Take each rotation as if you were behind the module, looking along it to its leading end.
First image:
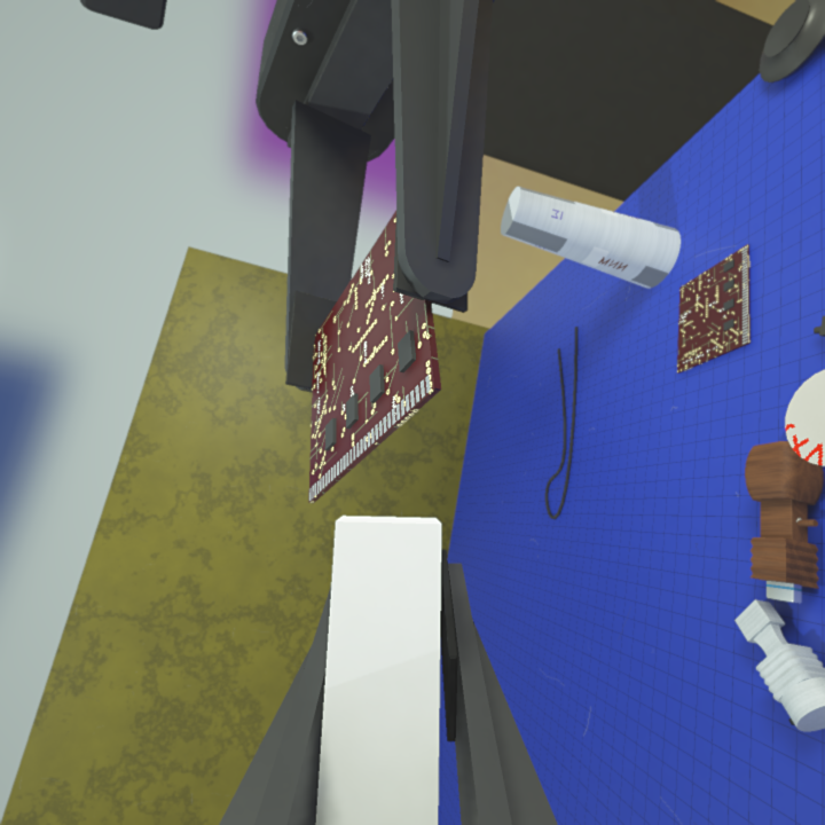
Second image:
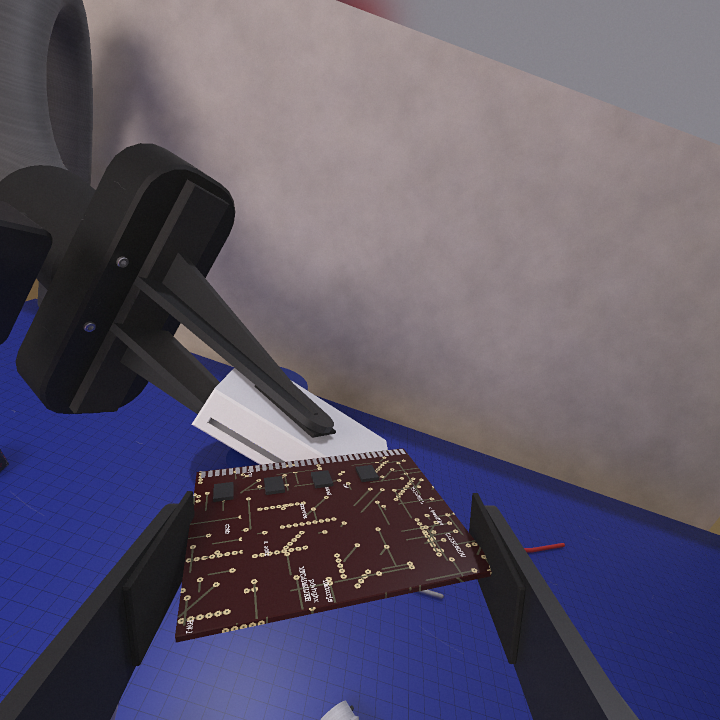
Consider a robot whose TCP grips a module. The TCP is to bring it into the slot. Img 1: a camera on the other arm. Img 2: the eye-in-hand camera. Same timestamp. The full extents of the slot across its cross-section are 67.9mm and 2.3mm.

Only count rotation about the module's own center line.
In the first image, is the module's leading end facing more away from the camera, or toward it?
Toward

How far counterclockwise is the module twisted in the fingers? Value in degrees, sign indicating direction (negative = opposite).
0
